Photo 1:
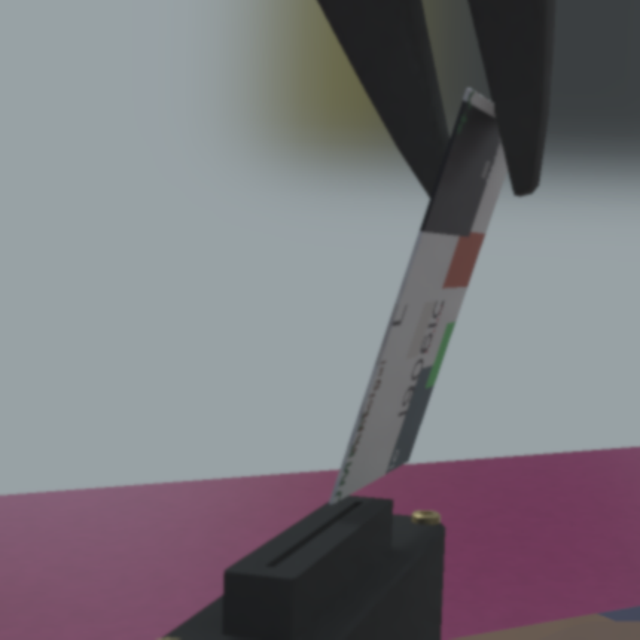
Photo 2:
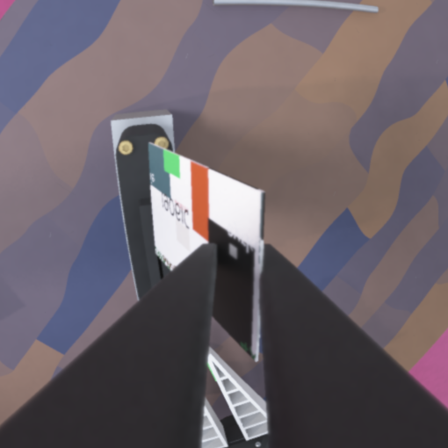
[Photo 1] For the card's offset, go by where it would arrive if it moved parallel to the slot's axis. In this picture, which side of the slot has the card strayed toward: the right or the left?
It has strayed toward the right.
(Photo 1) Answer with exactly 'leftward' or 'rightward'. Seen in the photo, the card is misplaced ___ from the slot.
rightward
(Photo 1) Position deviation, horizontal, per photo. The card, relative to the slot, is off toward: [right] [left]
Right
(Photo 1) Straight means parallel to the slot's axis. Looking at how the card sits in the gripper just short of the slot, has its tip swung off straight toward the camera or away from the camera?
Its tip has swung 5° away from the camera.
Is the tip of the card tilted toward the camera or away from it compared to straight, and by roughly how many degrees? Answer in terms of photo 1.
Away from the camera, 5°
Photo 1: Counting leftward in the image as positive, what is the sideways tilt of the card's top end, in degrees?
-16°
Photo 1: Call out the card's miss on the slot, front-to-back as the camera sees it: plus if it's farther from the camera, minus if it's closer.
+34.3 mm
